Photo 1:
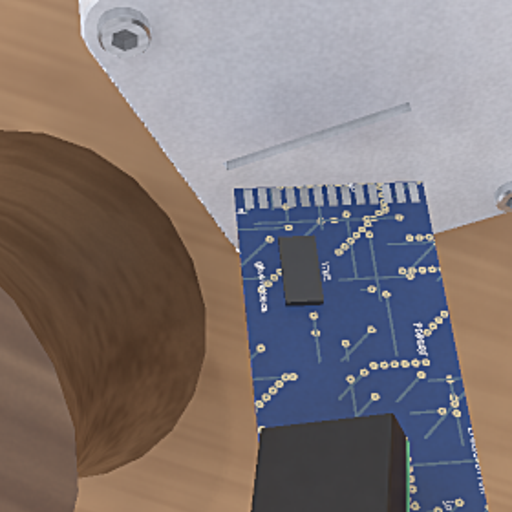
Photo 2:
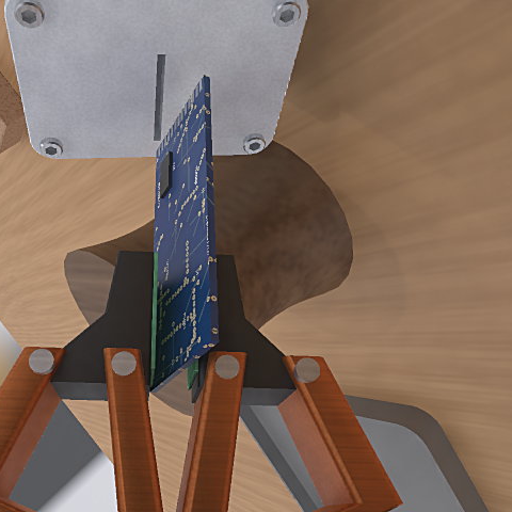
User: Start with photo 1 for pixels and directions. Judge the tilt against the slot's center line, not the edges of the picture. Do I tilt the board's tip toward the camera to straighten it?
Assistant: Yes.
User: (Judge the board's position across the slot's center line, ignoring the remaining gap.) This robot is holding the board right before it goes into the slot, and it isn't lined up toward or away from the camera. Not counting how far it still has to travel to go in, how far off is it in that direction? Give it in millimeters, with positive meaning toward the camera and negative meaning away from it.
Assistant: -5 mm
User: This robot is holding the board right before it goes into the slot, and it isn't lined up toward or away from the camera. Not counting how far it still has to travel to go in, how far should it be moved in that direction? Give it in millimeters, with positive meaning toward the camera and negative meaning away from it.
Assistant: +5 mm
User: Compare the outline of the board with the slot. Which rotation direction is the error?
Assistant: Clockwise
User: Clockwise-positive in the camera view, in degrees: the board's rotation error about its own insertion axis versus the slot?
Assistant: 22°
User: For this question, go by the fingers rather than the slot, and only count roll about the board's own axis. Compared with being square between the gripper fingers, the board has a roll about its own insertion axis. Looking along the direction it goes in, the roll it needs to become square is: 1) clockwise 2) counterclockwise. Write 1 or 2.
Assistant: 2
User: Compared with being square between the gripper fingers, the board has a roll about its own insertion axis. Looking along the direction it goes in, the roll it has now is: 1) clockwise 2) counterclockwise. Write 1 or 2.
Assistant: 1
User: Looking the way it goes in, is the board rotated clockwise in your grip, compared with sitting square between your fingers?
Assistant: Yes
